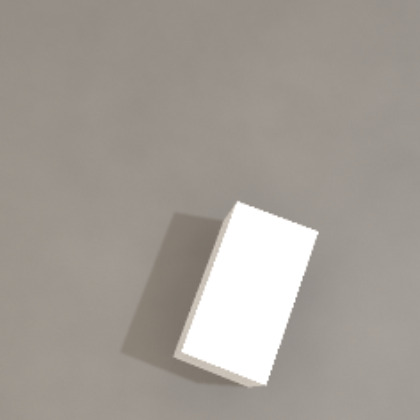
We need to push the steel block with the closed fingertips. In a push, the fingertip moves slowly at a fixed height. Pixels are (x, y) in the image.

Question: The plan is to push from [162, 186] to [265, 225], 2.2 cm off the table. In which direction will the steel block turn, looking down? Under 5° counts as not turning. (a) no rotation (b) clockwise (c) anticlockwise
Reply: b
